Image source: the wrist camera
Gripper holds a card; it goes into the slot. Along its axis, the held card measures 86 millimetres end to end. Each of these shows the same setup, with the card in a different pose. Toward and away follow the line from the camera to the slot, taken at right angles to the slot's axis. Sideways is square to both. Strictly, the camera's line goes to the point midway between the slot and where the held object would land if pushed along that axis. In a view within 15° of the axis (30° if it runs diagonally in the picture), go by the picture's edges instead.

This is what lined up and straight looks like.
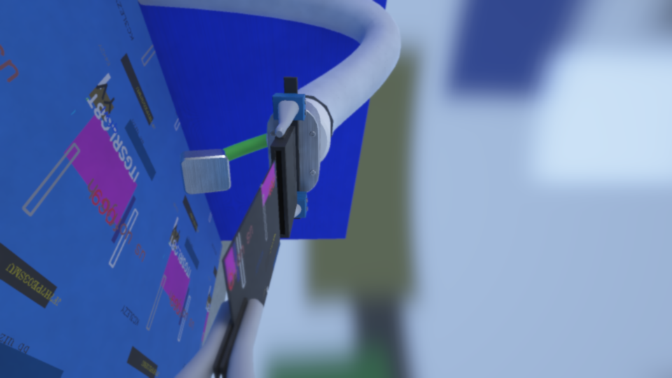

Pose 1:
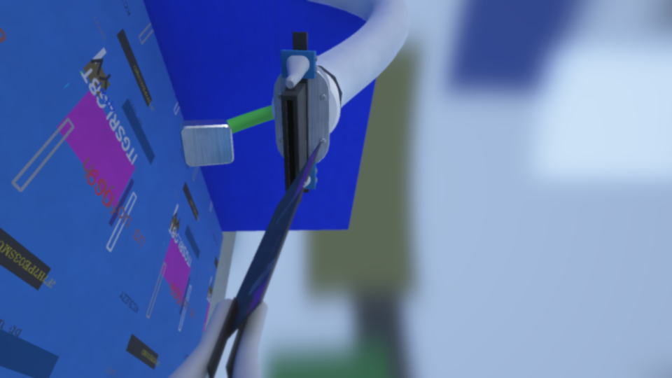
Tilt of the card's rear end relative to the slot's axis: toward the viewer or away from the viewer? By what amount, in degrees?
Away, 16°

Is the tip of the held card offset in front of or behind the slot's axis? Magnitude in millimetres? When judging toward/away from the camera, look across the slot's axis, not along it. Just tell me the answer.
Behind, 9.1 mm

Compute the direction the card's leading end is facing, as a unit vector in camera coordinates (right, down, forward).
[0.15, -0.62, 0.77]

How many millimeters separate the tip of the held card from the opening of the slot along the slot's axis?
7.8 mm

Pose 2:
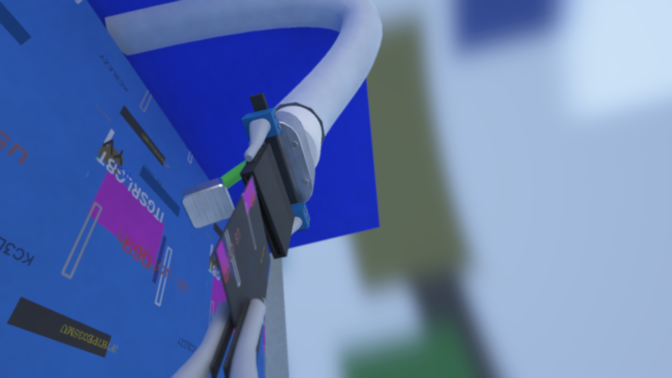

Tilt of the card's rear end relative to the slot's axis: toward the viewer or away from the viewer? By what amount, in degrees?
Toward, 10°

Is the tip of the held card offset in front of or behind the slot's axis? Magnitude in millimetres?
In front, 2.1 mm

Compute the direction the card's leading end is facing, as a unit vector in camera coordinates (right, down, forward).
[-0.13, -0.30, 0.95]

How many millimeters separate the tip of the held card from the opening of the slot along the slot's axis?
5.6 mm

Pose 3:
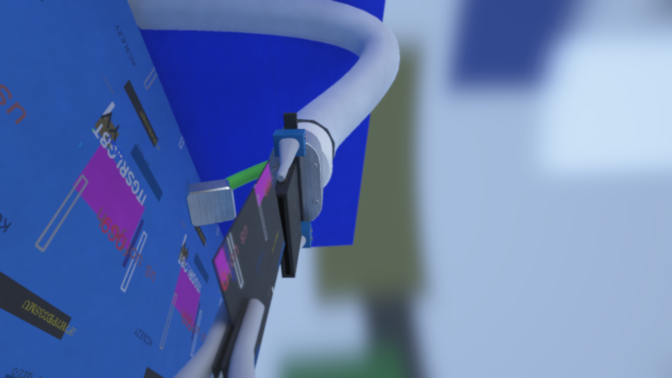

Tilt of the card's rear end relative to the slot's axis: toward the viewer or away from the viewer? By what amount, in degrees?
0°

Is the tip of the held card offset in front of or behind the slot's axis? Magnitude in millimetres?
In front, 23.4 mm

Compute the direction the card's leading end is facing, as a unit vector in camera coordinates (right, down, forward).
[-0.01, -0.42, 0.91]

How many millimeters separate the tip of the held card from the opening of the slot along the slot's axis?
3.3 mm

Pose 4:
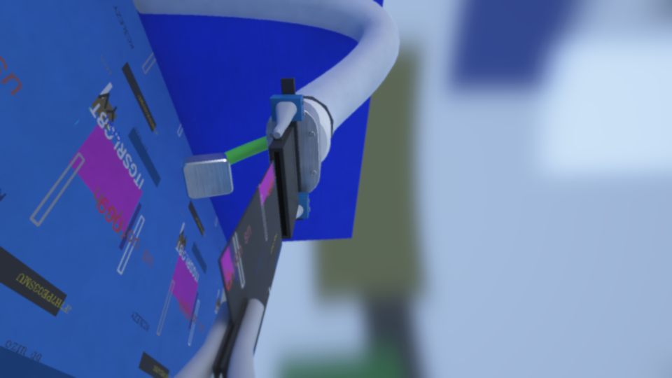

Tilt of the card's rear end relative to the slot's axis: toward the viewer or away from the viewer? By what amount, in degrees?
0°

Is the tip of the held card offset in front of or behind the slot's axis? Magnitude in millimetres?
In front, 0.5 mm

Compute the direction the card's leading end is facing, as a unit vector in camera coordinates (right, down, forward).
[-0.01, -0.41, 0.91]

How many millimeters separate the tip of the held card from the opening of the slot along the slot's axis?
11.8 mm
